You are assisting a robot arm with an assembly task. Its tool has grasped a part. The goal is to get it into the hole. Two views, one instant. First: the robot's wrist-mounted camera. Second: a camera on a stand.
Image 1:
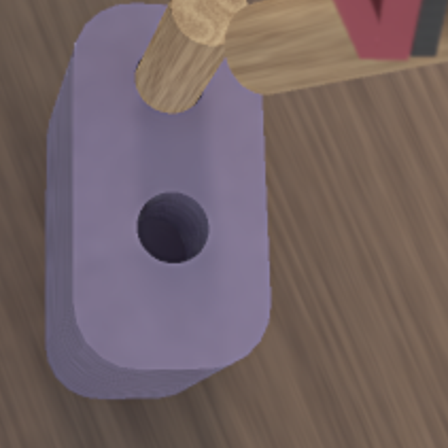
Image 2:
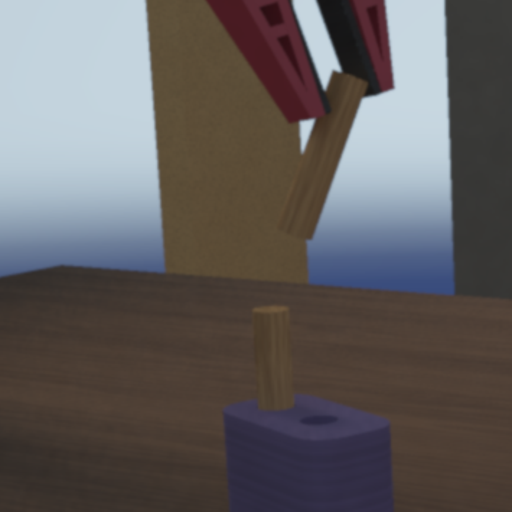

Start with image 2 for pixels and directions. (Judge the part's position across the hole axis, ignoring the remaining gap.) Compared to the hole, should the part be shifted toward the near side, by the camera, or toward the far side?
Toward the near side, 7.0 mm.
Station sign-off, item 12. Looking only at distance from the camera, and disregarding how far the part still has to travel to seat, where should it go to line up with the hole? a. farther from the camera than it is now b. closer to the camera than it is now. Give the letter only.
b
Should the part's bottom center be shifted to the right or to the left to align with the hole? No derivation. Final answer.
Right
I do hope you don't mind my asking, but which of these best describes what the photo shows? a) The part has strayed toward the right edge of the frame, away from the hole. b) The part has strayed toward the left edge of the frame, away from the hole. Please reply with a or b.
b
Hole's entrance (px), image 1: (173, 227)
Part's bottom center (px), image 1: (263, 48)
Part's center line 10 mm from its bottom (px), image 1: (322, 34)
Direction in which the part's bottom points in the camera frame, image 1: [-0.57, 0.08, 0.82]
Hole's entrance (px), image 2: (318, 420)
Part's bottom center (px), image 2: (294, 233)
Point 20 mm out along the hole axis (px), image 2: (314, 342)
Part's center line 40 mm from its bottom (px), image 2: (348, 82)
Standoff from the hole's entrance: 46.4 mm
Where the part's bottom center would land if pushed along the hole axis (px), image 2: (304, 414)
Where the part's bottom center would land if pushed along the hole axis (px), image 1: (176, 169)
